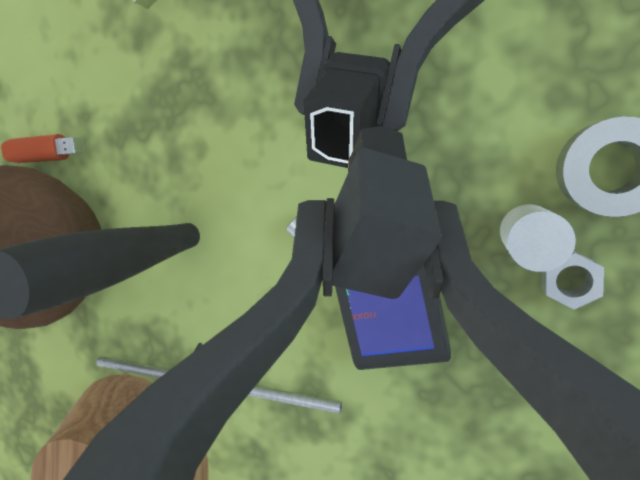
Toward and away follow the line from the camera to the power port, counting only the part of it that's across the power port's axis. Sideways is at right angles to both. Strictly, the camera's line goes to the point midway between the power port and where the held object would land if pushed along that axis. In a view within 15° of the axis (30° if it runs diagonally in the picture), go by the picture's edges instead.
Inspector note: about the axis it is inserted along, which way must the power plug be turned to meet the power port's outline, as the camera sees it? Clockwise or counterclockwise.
counterclockwise
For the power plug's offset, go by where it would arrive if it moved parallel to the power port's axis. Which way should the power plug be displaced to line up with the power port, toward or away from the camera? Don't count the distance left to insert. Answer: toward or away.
away
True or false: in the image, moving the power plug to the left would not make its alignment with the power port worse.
True
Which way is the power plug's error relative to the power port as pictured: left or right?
Right
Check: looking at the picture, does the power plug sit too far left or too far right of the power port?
Too far right
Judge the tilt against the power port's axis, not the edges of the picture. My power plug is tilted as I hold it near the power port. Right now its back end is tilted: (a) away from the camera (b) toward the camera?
b
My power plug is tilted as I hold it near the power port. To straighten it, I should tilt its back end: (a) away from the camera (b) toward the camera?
a
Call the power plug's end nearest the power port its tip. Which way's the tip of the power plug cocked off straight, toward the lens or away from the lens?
Away
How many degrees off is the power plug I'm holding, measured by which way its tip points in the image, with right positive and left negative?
-16.2°
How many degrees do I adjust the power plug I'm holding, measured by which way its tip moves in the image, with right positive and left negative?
16.2°
